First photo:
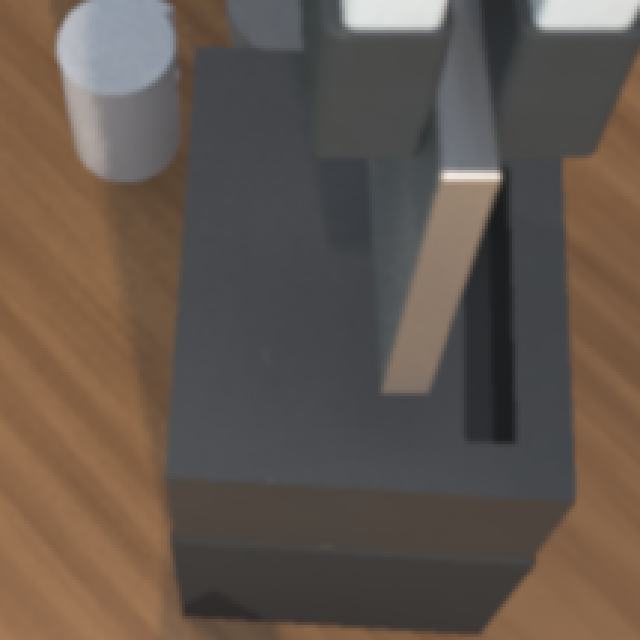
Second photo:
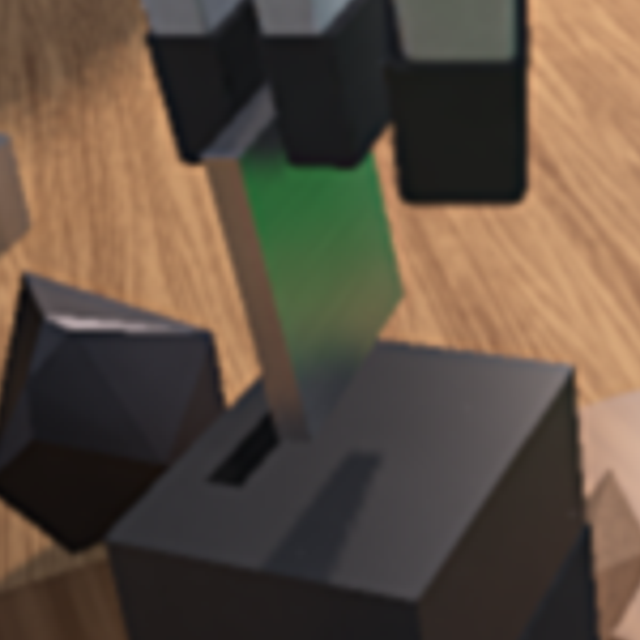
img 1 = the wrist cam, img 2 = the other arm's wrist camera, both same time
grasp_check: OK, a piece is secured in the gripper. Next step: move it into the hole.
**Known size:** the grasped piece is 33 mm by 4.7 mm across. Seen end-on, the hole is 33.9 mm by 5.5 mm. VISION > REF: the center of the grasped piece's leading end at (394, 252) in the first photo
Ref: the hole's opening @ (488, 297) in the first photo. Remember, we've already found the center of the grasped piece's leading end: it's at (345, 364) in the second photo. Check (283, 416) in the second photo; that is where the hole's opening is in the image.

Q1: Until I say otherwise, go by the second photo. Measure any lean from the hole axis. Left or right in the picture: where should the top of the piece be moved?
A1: Right
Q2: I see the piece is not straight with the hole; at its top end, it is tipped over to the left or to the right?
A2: It is tipped to the left.
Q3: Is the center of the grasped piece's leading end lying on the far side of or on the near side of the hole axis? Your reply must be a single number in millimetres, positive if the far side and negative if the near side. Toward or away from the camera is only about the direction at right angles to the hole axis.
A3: -6.5
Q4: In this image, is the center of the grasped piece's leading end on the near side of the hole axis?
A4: Yes
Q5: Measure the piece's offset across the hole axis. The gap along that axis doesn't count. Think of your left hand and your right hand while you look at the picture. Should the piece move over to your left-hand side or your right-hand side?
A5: It should move over to the left-hand side.
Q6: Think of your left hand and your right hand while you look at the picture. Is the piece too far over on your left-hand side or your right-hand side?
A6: It's too far over on the right-hand side.
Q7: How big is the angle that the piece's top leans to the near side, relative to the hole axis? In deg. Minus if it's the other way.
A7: 4
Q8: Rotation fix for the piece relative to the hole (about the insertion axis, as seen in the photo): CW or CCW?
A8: CW
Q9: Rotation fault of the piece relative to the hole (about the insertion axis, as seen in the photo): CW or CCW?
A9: CCW
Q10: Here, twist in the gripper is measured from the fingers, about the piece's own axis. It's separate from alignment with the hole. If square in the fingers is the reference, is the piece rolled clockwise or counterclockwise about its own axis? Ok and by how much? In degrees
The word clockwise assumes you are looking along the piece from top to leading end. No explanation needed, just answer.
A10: Clockwise, 1°
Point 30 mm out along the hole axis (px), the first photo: (534, 179)
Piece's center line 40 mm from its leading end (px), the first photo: (451, 23)
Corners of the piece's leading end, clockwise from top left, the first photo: (365, 124), (406, 124), (427, 393), (381, 393)
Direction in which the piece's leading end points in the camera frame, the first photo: [0.00, 0.52, 0.86]
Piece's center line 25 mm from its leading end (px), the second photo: (306, 206)
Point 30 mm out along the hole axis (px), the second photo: (250, 225)
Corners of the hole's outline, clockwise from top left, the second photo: (321, 352), (355, 357), (240, 488), (203, 481)
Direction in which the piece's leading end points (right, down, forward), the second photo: [0.15, 0.84, 0.53]
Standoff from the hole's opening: 10.4 mm
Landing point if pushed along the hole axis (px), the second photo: (355, 429)
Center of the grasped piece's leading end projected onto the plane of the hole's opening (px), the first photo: (386, 289)
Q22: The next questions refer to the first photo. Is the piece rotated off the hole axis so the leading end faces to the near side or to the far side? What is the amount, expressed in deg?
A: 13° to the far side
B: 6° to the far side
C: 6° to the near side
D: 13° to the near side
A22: C
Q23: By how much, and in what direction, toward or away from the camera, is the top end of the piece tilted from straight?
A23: 6° away from the camera
